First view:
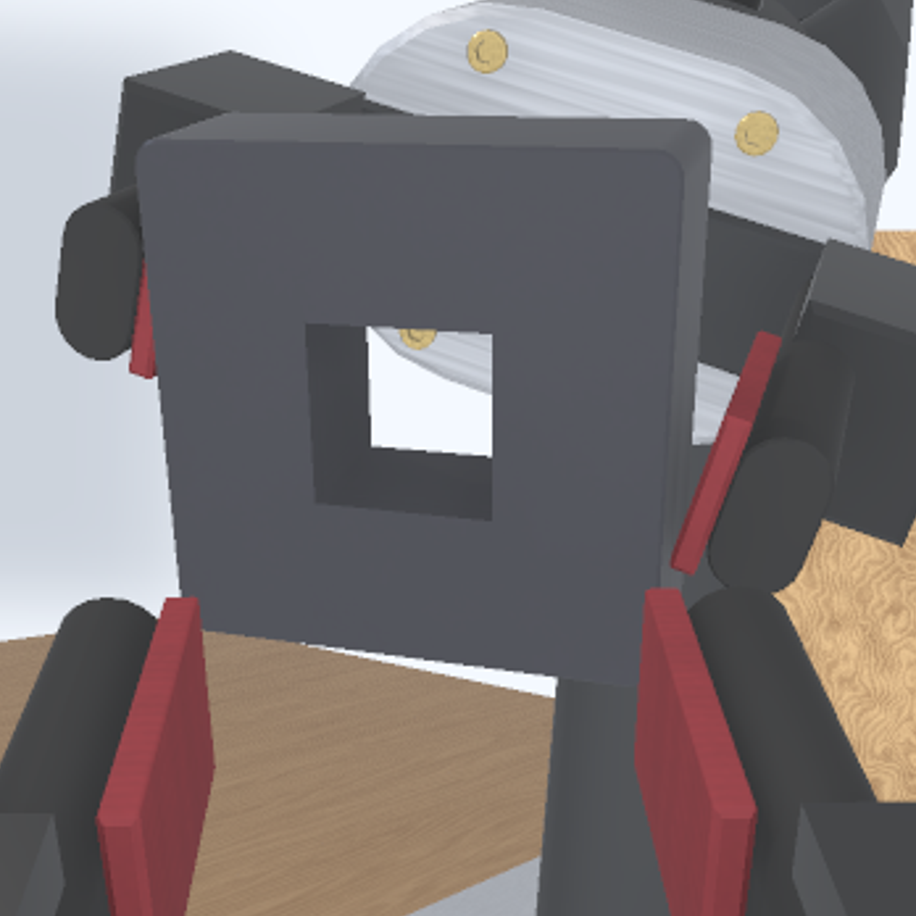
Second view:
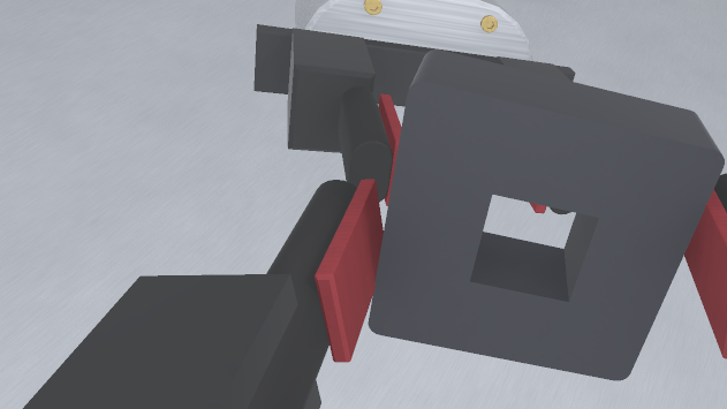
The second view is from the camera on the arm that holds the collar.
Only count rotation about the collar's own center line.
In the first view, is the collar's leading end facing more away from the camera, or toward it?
Toward
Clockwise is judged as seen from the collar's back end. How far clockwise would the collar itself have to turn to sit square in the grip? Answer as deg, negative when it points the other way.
-15
